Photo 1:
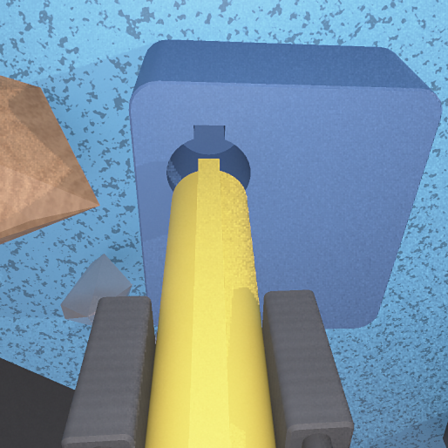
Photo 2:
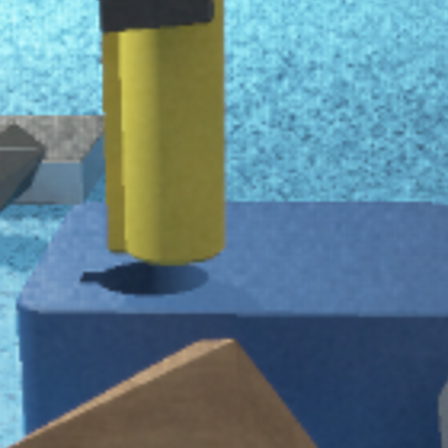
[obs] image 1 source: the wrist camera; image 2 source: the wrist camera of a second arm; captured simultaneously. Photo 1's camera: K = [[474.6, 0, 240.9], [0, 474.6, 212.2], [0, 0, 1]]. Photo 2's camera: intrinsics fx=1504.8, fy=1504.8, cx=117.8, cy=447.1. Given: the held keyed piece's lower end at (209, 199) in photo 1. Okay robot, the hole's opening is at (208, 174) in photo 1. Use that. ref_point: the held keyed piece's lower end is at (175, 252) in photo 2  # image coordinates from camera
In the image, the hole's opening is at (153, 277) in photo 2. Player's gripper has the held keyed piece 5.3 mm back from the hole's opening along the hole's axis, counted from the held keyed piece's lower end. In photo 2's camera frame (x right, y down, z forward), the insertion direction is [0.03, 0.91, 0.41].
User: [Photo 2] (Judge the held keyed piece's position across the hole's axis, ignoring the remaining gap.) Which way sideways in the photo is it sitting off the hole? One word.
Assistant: right

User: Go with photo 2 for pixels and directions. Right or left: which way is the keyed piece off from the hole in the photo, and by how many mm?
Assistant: Right, 4.5 mm

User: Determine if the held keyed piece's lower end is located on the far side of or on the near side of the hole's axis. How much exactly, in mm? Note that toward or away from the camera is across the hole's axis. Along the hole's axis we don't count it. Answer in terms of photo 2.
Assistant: Near side, 0.2 mm

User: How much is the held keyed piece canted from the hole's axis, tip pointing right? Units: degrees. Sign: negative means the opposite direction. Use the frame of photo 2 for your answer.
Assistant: 0

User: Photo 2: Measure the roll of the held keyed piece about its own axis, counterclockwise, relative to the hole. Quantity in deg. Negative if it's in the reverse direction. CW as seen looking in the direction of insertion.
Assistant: +2
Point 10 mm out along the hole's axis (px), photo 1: (208, 195)
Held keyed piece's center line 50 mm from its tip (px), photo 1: (210, 353)
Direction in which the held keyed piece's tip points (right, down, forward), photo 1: [-0.06, -0.59, 0.81]
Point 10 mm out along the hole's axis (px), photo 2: (151, 229)
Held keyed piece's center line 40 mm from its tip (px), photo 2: (172, 48)
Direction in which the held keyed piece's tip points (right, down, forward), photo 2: [0.03, 0.91, 0.41]
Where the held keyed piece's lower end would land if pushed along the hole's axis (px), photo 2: (175, 277)
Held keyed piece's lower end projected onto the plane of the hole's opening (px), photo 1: (209, 188)

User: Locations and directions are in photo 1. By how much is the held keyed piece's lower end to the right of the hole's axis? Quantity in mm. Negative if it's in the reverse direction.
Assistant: +0.2
